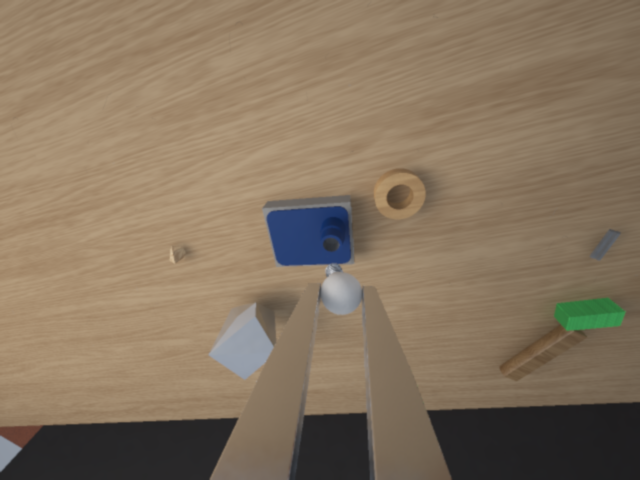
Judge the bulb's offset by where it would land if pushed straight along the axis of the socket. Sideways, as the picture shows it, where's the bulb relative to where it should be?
Too far right
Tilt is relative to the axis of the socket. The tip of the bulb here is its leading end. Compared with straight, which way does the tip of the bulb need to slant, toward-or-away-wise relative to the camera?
Toward the camera
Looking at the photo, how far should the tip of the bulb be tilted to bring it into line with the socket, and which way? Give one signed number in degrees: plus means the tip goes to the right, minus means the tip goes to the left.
13°
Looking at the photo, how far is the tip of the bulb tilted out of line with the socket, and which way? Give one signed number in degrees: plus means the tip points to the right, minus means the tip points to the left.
-13°
